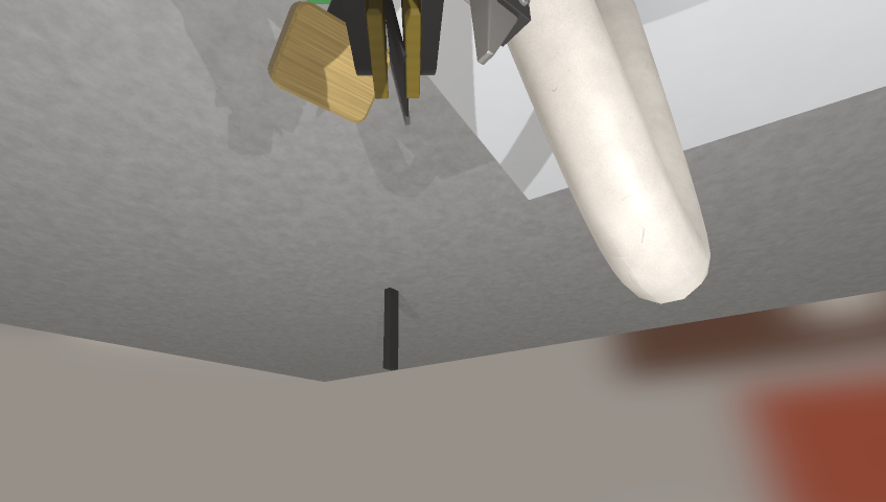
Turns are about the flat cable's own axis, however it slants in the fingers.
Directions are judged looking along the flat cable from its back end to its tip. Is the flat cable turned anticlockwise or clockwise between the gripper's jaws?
anticlockwise

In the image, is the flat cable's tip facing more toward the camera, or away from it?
away
